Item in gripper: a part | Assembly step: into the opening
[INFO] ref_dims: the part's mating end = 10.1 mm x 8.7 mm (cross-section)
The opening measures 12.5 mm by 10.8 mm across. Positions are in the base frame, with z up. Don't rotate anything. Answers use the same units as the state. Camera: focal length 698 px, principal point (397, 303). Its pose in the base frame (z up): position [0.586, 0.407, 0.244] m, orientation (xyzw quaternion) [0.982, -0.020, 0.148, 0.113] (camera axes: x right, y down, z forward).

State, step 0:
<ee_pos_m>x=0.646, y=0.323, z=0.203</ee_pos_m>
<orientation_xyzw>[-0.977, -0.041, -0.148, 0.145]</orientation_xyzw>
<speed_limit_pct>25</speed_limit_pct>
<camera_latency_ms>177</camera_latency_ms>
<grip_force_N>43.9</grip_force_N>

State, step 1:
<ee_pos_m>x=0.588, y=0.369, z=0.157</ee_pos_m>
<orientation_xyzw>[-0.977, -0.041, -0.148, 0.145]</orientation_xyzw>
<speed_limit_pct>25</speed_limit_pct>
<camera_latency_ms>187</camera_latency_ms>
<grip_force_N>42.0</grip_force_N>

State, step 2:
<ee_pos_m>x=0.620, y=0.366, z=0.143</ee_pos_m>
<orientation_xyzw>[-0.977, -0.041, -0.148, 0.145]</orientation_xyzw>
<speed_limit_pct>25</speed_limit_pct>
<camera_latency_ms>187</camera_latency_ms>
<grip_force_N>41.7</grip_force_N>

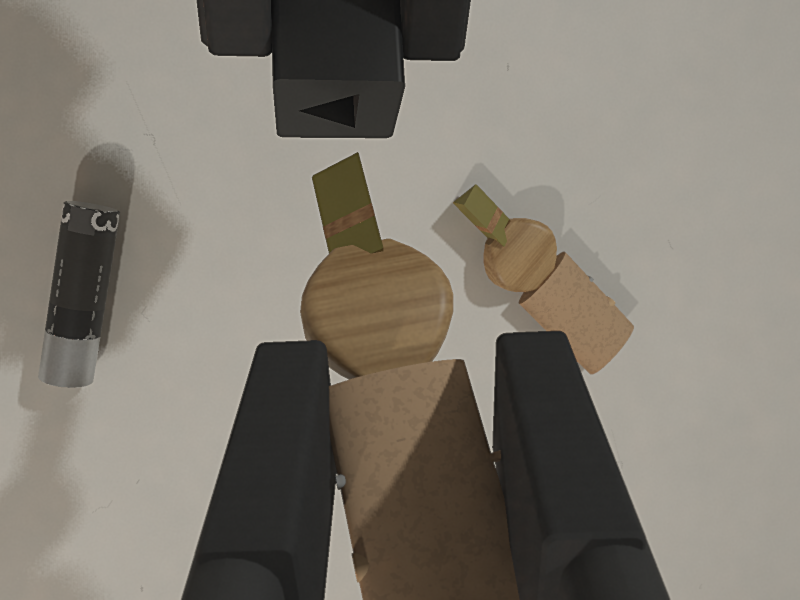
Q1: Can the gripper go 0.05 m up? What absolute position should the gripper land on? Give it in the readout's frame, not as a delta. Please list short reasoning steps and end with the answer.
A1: Now at x=0.620, y=0.366, z=0.143
Move by x=0.000, y=0.000, z=0.050
x: 0.620 + 0.000 = 0.620
y: 0.366 + 0.000 = 0.366
z: 0.143 + 0.050 = 0.193
=> x=0.620, y=0.366, z=0.193
